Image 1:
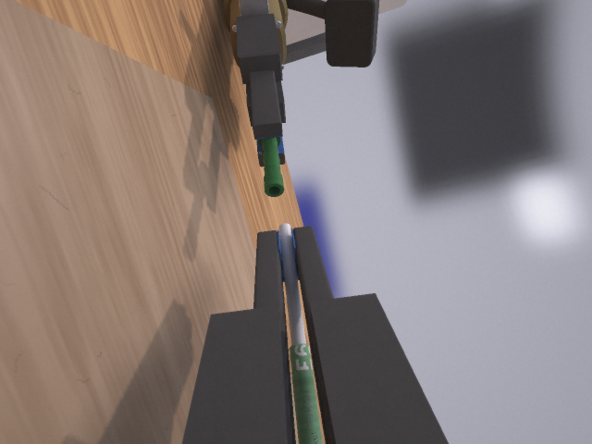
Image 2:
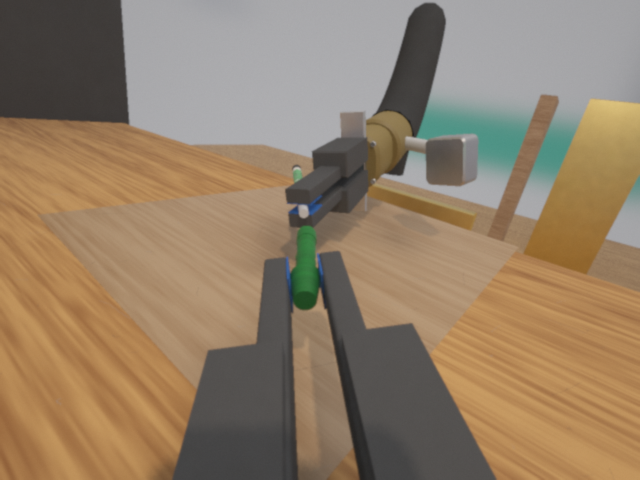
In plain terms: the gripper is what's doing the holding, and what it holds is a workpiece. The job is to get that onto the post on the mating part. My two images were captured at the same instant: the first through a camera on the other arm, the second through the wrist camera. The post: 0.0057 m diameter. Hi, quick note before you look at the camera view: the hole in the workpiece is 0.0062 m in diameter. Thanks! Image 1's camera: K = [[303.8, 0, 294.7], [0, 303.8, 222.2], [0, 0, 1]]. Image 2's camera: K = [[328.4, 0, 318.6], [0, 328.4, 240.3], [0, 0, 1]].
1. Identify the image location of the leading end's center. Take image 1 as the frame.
(274,190)

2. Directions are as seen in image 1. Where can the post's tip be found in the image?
(284,226)

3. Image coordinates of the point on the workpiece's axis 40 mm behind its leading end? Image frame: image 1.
(269,144)

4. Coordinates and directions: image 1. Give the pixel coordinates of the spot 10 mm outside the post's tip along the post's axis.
(282,210)

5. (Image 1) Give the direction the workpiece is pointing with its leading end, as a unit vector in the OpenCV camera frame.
[0.11, 0.77, -0.62]

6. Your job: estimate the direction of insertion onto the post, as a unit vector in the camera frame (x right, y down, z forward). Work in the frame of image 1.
[0.12, 0.82, -0.56]

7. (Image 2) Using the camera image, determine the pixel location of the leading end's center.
(306,234)

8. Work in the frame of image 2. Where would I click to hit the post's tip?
(303,213)

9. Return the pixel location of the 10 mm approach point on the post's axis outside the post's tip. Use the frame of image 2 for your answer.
(304,219)

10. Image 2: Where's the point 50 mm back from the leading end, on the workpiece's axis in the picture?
(305,285)

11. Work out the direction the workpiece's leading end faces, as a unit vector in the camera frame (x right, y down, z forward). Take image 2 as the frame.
[-0.03, -0.44, 0.90]

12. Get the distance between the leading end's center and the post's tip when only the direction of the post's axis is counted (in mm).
23.8 mm

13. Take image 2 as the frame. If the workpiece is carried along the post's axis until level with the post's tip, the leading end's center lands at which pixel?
(304,218)

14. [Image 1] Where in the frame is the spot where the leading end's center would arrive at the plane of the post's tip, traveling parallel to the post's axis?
(278,227)

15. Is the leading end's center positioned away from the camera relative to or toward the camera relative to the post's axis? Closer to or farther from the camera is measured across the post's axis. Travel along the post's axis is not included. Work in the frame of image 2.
away

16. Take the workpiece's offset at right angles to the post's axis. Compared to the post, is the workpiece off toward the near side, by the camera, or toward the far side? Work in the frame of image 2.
Toward the far side, 3.1 mm.

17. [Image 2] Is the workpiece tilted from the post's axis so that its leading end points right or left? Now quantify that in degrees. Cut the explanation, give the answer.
right, 4.3°

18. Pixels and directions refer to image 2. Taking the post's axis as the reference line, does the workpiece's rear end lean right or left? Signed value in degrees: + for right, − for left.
-4.3

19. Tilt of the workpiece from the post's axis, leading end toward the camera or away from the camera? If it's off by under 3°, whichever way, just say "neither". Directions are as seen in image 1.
toward
